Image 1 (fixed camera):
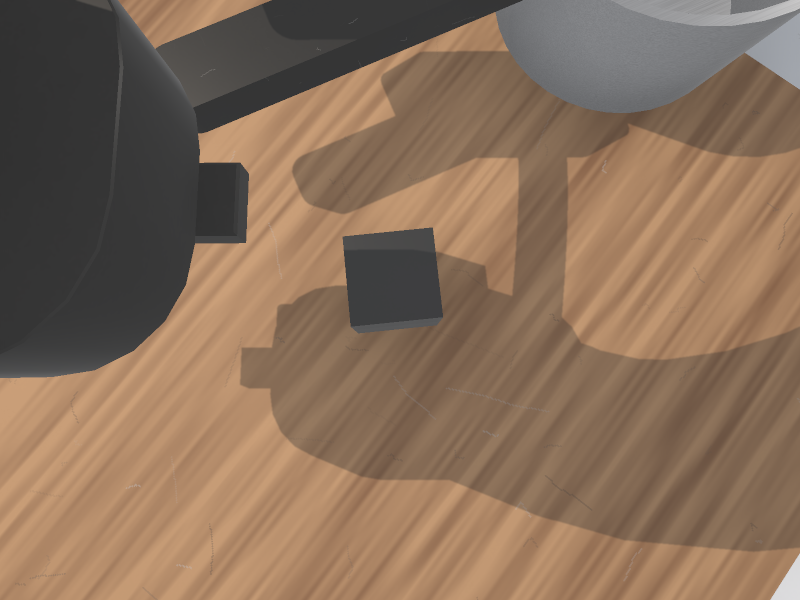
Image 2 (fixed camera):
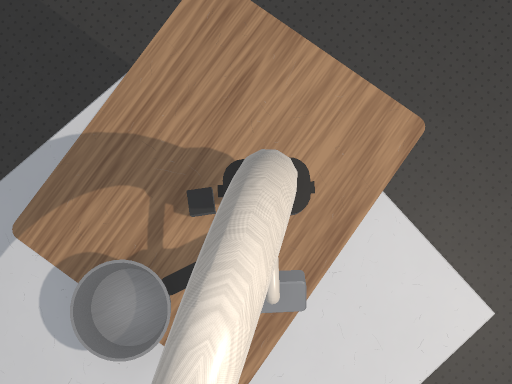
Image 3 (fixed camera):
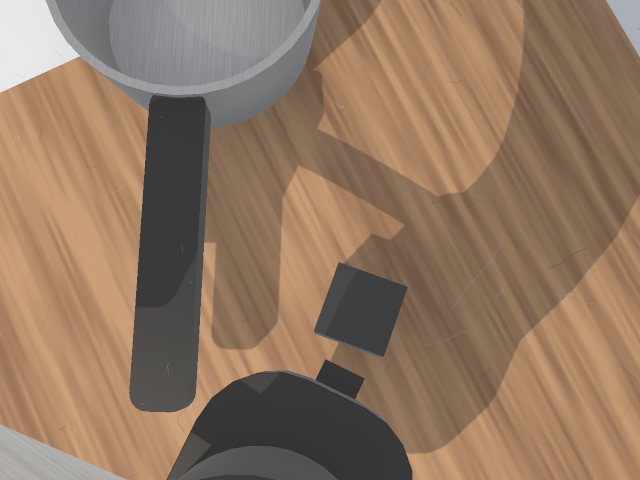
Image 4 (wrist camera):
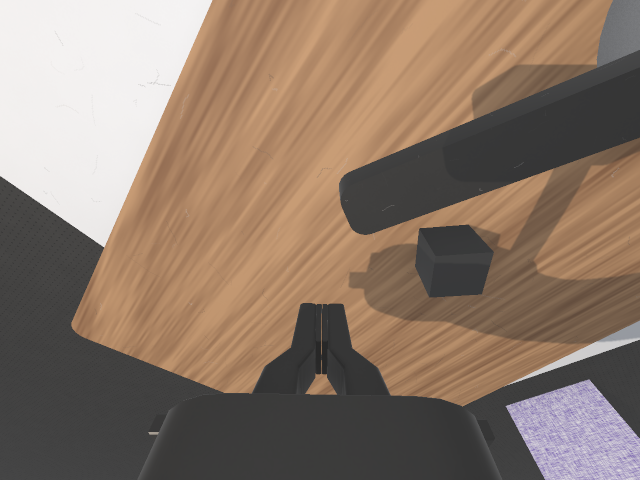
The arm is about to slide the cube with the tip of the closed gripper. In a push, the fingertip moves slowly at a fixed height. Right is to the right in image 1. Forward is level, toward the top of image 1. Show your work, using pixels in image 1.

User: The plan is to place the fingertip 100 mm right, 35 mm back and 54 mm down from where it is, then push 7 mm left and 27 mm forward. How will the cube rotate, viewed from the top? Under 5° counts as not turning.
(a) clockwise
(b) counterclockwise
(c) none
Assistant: Center of mass: (392, 284)
Path: (456, 387) to (436, 312)
Looking along the push, its line passes 13 mm right of the center of mass.
Pushing on the right turns it counterclockwise.
Answer: b
